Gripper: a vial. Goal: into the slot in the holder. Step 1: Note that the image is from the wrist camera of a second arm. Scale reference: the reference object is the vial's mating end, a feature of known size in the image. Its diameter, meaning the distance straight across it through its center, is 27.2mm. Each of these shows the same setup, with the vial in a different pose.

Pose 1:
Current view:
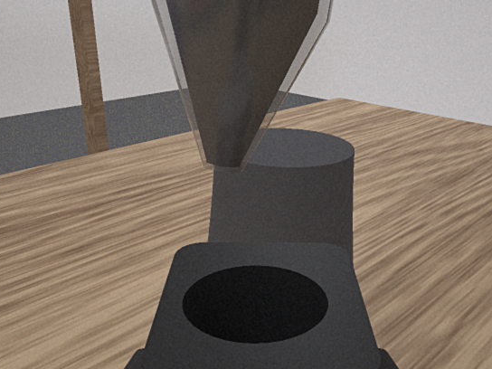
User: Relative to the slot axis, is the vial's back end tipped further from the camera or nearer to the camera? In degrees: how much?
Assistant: 3° further
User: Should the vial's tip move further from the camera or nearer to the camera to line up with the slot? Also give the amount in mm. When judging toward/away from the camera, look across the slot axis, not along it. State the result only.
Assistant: 0.4 mm further
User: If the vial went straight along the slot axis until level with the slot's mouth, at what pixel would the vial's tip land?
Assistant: (227, 301)

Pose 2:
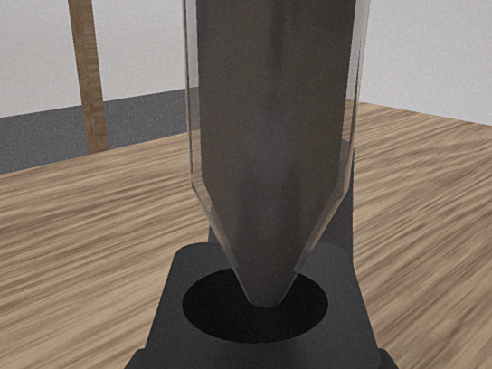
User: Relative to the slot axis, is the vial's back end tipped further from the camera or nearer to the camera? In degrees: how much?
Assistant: 2° nearer
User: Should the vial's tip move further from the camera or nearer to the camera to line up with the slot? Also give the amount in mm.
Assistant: 0.3 mm nearer
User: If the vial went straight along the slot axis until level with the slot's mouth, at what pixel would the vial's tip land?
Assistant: (265, 299)

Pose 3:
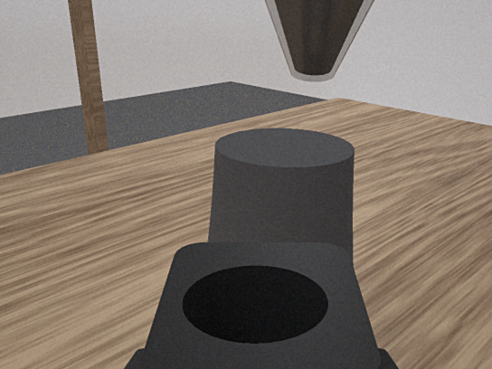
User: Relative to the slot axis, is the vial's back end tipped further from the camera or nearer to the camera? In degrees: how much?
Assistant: 10° nearer
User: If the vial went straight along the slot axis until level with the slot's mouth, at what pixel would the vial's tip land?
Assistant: (302, 300)

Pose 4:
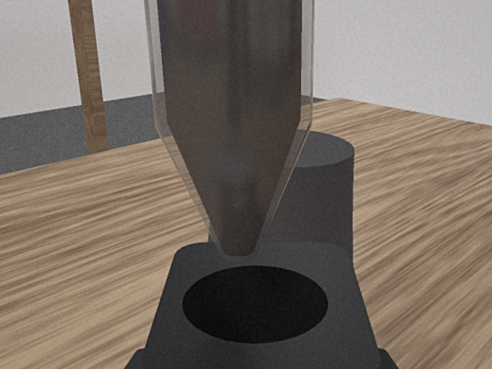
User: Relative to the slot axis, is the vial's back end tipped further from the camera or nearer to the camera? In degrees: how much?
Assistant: 6° further
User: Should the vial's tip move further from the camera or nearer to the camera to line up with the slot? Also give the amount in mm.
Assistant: 2.9 mm nearer
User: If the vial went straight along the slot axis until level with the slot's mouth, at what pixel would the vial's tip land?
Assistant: (239, 292)

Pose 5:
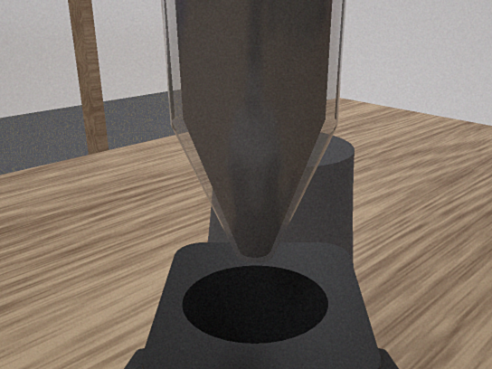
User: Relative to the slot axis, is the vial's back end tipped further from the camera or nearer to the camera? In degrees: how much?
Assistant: 0°
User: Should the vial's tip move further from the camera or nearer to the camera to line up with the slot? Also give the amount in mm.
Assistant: 0.0 mm
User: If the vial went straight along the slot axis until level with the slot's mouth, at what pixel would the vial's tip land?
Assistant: (255, 299)

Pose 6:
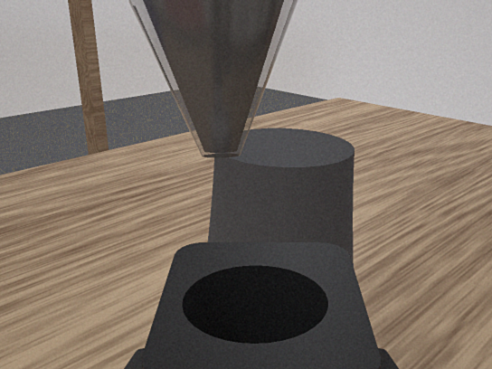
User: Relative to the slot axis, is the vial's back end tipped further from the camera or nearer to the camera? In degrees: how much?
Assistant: 10° further
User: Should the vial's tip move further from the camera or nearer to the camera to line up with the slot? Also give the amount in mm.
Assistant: 4.4 mm nearer
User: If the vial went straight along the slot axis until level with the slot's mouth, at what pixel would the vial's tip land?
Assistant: (225, 289)

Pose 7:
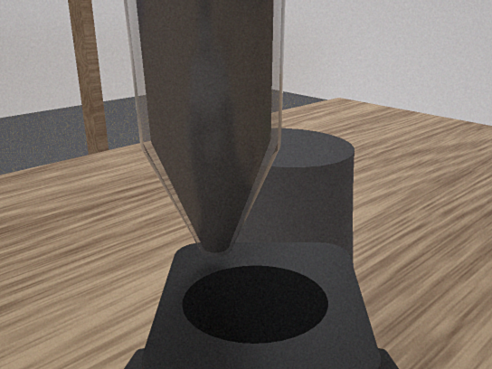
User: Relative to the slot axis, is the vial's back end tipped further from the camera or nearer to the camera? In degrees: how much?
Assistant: 4° nearer
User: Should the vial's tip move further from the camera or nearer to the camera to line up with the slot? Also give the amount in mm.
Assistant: 17.1 mm nearer
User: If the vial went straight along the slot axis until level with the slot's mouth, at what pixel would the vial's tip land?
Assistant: (216, 260)

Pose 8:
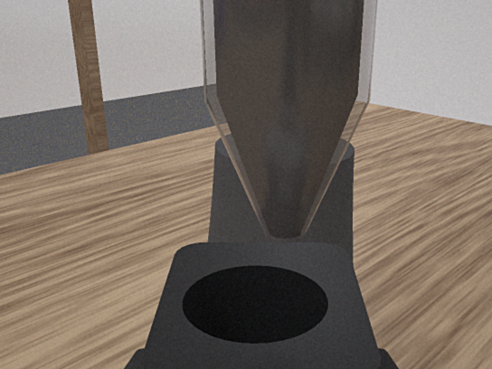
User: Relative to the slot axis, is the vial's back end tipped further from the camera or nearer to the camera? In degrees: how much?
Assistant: 4° further
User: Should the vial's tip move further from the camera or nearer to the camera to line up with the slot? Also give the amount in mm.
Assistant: 1.1 mm nearer
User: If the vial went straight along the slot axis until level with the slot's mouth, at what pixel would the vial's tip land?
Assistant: (283, 297)
